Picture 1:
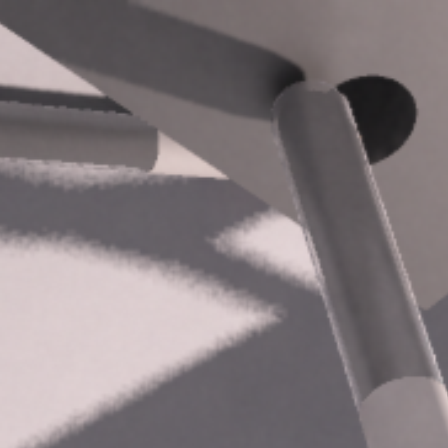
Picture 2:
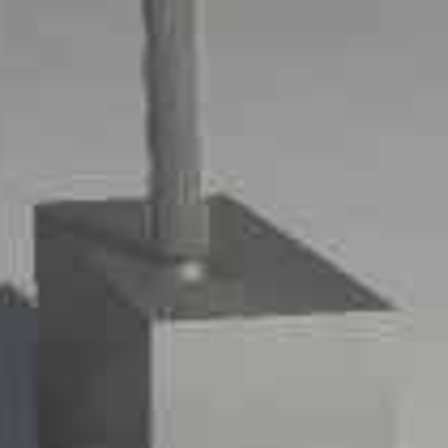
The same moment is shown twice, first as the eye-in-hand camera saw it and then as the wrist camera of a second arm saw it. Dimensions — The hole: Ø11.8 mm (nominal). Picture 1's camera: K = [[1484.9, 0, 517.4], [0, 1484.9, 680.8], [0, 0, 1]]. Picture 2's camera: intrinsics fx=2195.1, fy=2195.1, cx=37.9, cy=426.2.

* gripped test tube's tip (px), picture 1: (308,110)
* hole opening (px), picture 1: (362,123)
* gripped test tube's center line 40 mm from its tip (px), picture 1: (411,432)
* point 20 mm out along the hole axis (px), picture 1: (419,267)
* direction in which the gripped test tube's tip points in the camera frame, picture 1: [-0.29, -0.87, 0.41]
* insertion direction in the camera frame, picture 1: [-0.32, -0.85, 0.41]
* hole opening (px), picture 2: (203,271)
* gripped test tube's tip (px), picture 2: (178,253)
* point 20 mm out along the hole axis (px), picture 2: (204,125)
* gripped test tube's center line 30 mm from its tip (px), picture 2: (171,35)
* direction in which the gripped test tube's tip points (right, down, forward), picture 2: [0.05, 0.96, 0.26]
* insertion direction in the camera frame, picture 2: [0.01, 0.96, 0.27]
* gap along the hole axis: 1.3 mm
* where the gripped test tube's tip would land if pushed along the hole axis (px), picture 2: (178,262)
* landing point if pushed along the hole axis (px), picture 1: (304,100)

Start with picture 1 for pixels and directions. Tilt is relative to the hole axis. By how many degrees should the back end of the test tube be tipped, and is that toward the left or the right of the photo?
2°, toward the right.

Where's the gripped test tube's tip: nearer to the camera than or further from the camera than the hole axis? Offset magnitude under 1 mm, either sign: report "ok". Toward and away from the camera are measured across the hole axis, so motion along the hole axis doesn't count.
nearer

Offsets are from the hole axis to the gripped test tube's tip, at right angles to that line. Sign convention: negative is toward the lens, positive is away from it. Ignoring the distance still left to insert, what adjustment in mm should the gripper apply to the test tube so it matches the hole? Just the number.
5.4

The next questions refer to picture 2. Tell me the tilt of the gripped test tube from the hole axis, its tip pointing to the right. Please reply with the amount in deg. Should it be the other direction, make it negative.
2

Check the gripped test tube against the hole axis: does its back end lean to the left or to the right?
left
